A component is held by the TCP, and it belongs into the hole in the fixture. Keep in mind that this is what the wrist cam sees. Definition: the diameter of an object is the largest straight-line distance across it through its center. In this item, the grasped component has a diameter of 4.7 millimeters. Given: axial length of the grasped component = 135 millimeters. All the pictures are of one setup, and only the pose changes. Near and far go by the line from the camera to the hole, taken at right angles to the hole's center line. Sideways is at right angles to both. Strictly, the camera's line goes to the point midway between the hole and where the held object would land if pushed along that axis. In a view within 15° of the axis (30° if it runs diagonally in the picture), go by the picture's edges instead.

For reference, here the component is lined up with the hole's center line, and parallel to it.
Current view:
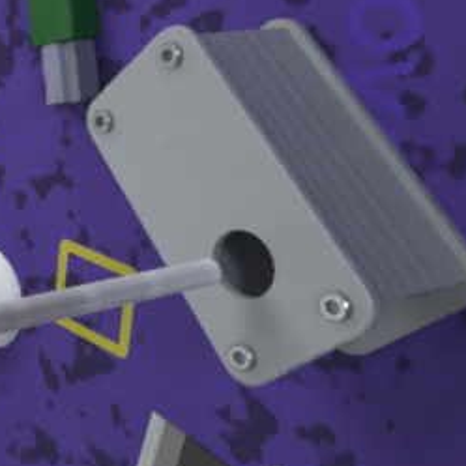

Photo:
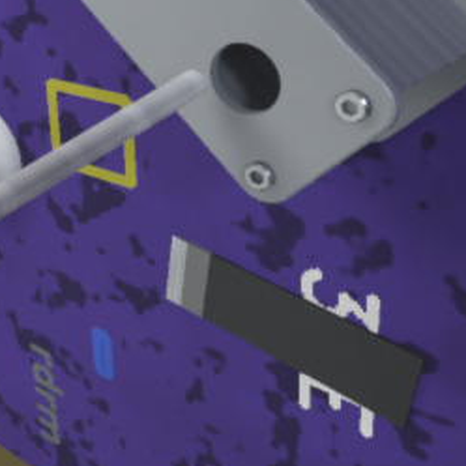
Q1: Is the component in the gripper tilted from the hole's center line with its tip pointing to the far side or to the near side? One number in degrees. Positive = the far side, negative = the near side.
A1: -4
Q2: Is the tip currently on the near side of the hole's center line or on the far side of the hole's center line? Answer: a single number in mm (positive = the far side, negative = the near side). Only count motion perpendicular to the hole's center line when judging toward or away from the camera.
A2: 4.3
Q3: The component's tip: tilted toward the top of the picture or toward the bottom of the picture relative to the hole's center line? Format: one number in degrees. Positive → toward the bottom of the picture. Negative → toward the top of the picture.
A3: -3

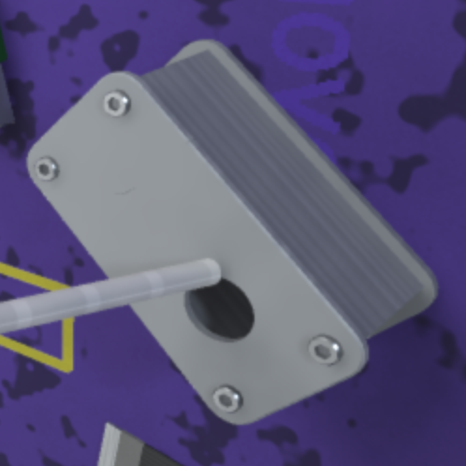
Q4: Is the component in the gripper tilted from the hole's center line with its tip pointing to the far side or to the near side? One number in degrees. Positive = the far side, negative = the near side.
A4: -3
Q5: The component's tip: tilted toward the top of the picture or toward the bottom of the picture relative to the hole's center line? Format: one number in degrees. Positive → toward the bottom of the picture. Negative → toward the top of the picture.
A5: 14

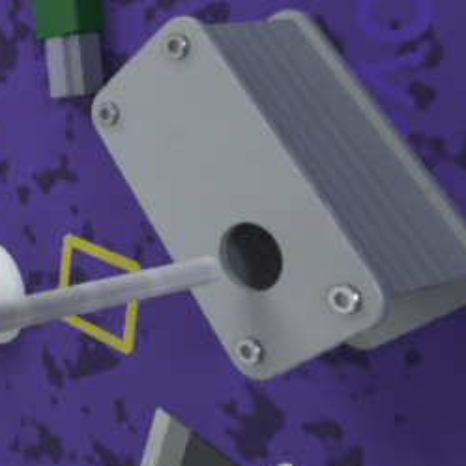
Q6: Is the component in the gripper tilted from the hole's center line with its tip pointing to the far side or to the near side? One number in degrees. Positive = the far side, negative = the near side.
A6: 0
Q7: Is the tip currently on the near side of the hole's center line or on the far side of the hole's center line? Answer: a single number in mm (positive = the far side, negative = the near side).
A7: 2.0
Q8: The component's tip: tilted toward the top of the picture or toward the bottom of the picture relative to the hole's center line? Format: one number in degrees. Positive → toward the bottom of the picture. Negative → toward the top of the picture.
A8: 0

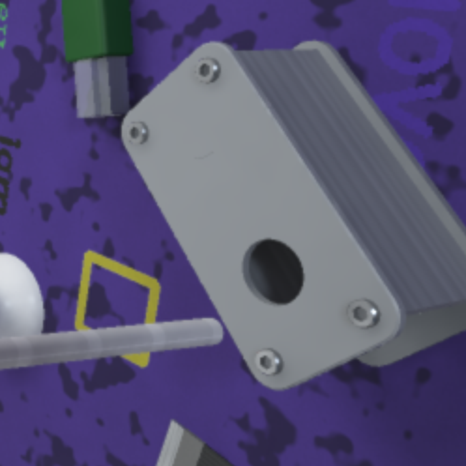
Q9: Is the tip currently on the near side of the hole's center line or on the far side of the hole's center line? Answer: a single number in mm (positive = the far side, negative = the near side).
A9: -0.1
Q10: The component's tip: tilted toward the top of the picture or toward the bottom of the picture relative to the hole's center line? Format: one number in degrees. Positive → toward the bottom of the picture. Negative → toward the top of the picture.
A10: 3

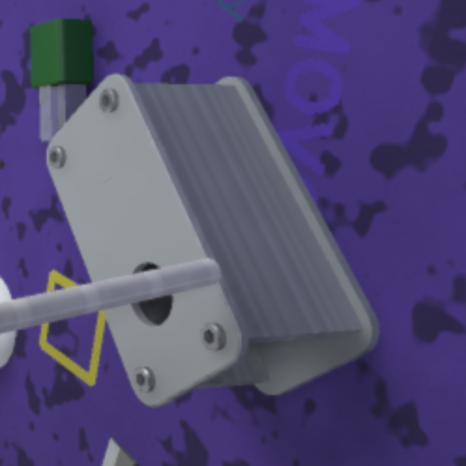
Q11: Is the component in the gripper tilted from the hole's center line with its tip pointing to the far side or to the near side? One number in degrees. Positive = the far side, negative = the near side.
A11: 7
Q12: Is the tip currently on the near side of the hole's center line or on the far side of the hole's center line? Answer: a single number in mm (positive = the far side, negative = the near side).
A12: -20.8
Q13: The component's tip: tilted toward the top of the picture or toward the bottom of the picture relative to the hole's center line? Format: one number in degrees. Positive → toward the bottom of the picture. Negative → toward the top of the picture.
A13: -7

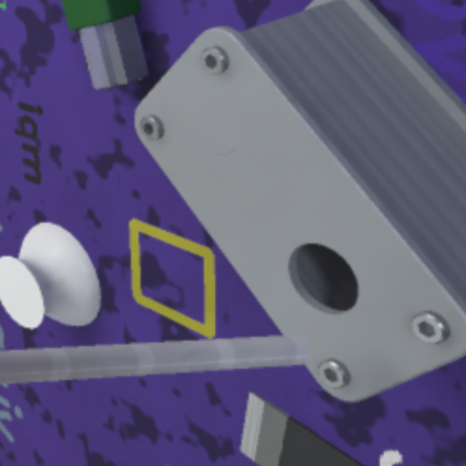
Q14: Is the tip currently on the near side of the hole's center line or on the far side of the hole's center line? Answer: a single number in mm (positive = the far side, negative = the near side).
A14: -0.7
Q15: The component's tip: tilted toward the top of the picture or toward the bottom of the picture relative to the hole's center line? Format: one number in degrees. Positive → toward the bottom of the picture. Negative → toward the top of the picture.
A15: 18

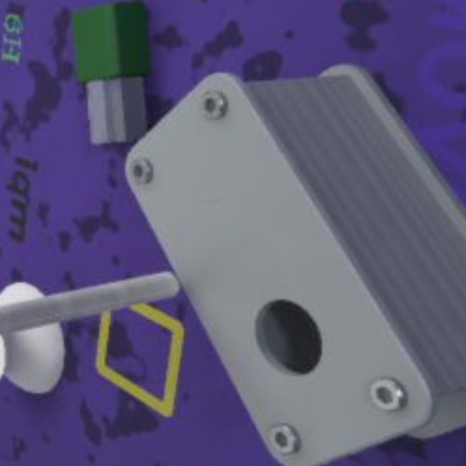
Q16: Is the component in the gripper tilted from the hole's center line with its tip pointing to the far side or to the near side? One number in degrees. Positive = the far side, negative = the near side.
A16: 10
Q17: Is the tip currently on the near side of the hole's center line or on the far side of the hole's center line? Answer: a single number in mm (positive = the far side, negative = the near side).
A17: 19.5
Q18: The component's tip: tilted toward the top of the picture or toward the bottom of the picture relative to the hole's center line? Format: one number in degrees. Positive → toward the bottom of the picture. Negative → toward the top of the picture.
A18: -2
